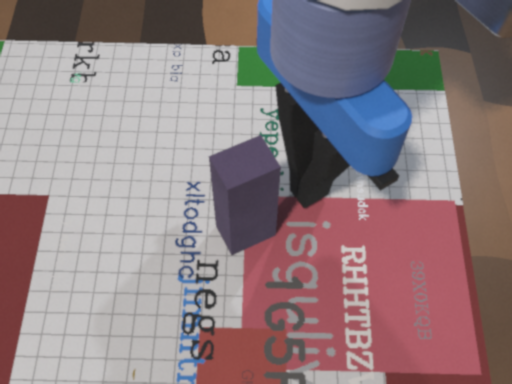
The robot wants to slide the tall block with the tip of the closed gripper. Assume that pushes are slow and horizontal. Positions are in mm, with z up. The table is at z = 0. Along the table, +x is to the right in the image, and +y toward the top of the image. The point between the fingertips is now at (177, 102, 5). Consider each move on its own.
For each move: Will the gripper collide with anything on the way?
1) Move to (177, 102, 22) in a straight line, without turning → No.
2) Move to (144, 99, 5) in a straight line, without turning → Yes.
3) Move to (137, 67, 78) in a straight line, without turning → Yes.
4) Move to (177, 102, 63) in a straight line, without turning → No.
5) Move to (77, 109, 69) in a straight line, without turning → Yes.
